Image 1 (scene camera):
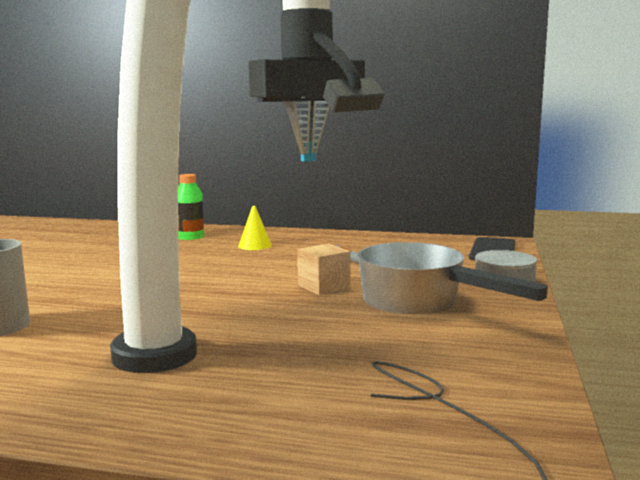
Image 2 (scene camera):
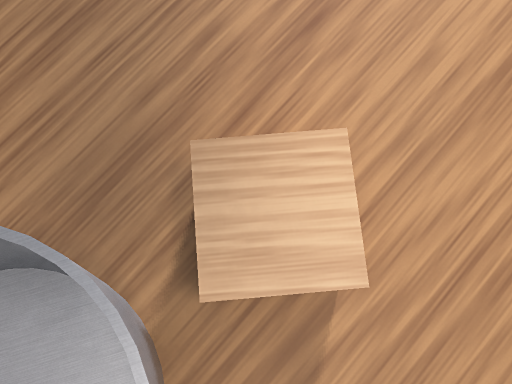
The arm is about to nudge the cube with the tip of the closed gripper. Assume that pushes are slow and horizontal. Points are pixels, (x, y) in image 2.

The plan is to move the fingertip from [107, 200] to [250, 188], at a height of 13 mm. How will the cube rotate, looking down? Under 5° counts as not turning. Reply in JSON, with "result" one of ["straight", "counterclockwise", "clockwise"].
{"result": "clockwise"}
